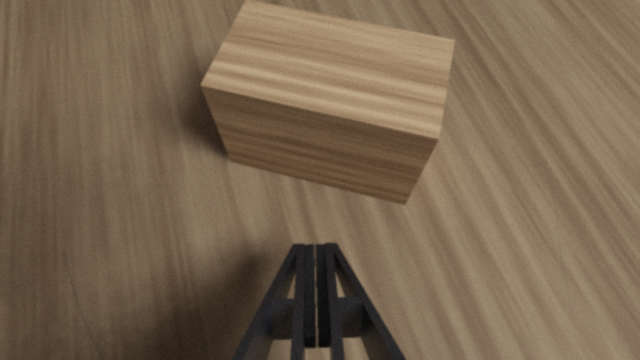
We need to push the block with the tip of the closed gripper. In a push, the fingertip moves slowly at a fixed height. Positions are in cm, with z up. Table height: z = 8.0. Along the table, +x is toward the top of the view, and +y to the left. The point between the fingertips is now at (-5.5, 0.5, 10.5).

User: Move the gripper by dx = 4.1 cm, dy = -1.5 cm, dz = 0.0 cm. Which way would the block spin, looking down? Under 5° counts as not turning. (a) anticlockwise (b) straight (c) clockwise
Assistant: a

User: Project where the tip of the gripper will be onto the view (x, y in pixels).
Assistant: (364, 122)

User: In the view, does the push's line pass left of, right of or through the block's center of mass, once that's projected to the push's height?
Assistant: Right of it
